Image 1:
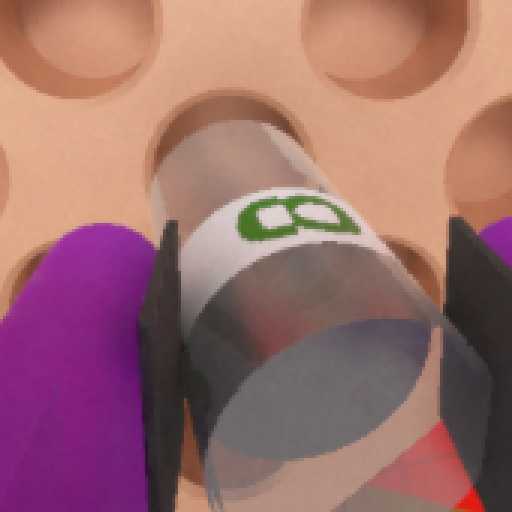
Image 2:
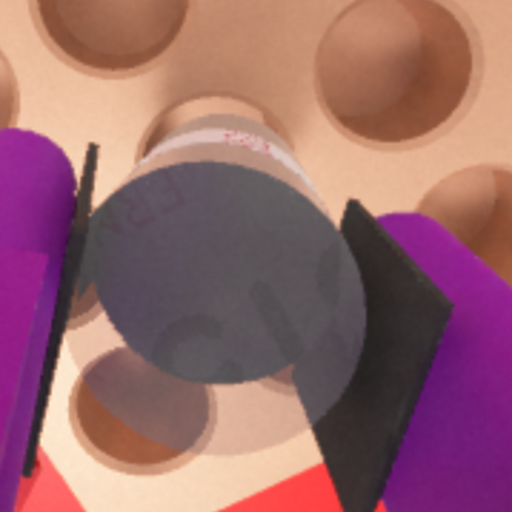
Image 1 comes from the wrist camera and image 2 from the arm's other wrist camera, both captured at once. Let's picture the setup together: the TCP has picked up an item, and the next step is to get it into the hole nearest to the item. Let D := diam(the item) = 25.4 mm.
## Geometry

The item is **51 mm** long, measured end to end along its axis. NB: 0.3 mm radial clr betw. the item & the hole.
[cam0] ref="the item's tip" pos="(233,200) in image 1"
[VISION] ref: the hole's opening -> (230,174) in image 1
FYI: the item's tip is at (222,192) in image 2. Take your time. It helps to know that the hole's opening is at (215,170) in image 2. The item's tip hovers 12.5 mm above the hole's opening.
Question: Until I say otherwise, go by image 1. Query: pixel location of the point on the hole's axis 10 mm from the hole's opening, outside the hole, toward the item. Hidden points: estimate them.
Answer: (232,193)

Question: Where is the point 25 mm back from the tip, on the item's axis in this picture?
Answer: (276,288)

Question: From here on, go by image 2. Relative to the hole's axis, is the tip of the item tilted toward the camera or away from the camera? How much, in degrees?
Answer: 9 degrees away

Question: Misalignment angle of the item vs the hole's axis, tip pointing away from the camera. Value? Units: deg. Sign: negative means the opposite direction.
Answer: 9

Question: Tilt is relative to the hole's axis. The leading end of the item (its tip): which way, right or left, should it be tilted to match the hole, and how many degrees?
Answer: Left, 5°

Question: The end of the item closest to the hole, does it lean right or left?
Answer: It leans right.

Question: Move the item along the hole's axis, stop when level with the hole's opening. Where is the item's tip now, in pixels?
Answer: (215,169)

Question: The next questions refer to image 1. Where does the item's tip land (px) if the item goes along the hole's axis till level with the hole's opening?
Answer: (230,175)

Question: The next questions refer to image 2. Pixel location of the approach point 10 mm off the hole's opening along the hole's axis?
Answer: (220,188)

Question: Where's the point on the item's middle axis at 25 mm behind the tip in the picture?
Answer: (217,232)
